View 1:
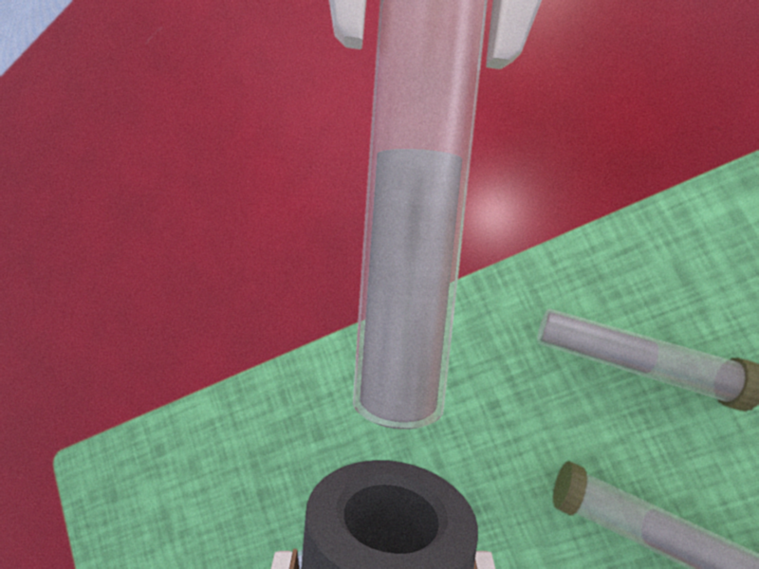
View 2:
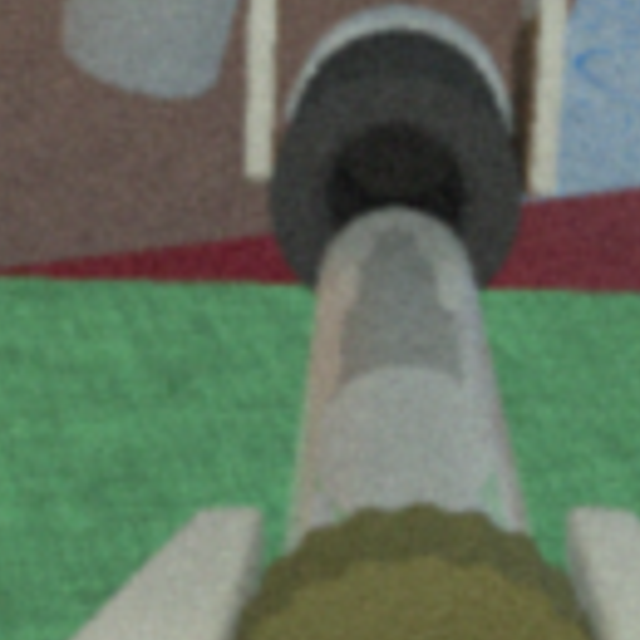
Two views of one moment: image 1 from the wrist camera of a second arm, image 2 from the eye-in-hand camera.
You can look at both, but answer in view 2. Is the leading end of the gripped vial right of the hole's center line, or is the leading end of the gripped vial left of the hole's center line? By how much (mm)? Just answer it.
1 mm right

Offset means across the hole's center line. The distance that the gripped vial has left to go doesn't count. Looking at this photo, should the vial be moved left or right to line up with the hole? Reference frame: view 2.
It should be moved left.

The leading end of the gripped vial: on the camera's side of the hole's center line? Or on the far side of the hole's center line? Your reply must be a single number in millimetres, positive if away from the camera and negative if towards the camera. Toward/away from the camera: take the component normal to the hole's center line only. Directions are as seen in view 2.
5

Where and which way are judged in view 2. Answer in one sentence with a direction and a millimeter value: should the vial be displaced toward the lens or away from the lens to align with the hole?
It should be displaced 5 mm toward the lens.

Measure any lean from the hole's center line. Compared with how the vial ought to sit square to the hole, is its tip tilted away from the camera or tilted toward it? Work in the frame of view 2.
Away from the camera

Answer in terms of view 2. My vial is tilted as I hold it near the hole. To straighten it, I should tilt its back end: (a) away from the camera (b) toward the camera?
a
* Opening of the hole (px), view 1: [392, 508]
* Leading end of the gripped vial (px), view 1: [397, 407]
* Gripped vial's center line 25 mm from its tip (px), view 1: [406, 307]
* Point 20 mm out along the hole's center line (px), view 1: [400, 428]
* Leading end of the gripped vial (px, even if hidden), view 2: [396, 282]
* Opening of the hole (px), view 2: [395, 204]
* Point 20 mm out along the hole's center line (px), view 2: [393, 241]
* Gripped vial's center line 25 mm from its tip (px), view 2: [398, 340]
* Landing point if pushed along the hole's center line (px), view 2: [398, 237]
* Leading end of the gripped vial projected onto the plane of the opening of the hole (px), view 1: [388, 493]

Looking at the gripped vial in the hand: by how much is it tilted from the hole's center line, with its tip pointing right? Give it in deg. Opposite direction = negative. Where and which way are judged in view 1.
1.2
